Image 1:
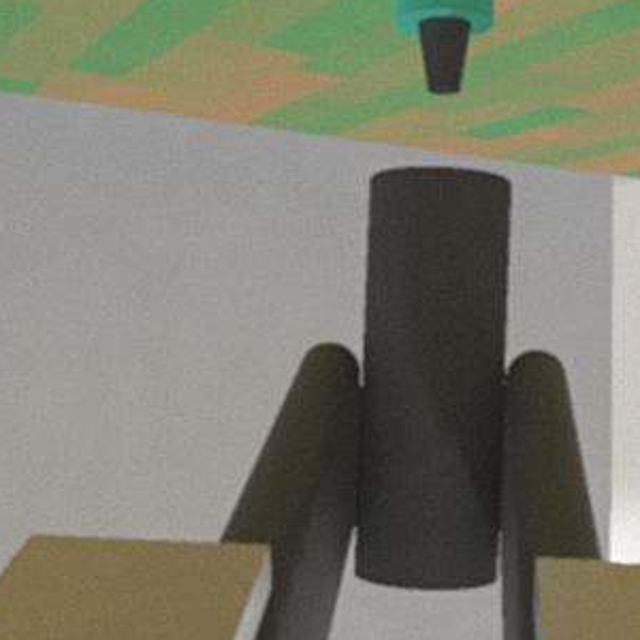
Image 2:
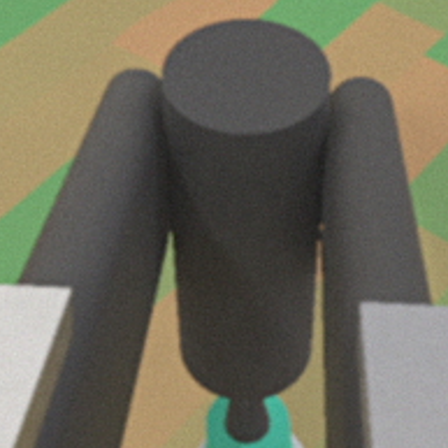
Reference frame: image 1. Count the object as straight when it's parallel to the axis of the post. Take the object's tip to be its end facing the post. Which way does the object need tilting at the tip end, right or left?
Left

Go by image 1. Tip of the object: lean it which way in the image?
Left

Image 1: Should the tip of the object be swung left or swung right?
It should be swung left.
